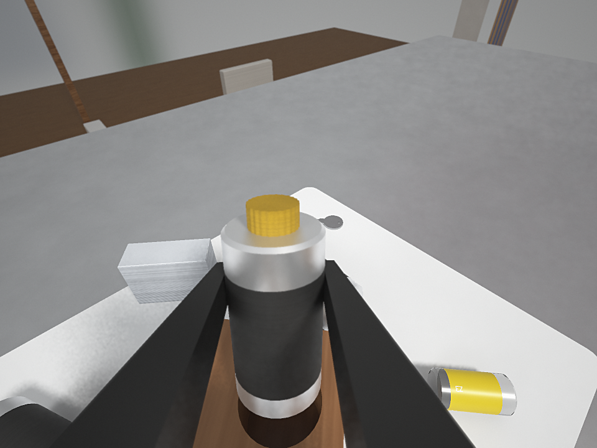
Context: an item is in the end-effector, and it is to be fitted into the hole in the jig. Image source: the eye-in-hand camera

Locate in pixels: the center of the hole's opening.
(280, 398)
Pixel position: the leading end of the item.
(279, 381)
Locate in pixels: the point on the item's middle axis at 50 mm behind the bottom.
(276, 314)
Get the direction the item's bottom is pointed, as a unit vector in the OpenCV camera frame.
[0.00, 0.92, 0.39]
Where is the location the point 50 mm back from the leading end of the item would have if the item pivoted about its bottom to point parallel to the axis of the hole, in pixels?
(273, 339)
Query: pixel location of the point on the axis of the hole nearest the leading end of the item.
(278, 389)
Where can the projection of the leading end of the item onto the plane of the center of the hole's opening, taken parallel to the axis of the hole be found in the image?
(280, 390)
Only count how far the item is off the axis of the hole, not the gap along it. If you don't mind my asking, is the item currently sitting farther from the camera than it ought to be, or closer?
farther
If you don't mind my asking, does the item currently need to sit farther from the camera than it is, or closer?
closer
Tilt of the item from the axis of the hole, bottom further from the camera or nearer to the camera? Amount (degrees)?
nearer, 18.5°
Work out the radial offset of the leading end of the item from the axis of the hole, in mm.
4.9 mm
